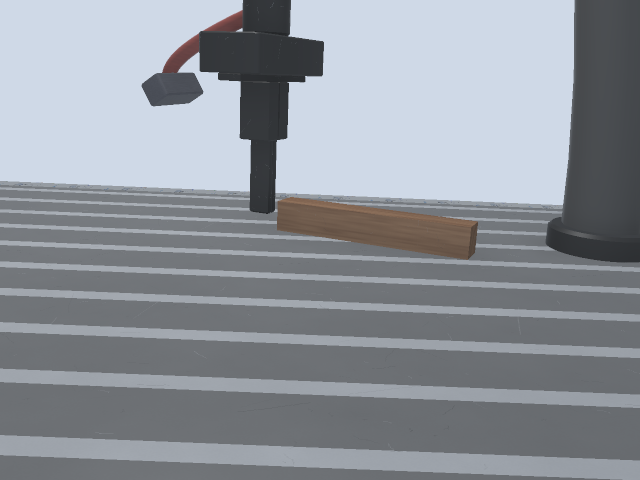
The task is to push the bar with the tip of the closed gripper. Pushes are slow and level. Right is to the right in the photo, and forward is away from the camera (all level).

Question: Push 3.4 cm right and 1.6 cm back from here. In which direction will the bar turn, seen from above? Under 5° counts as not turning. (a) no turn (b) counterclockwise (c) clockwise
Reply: a
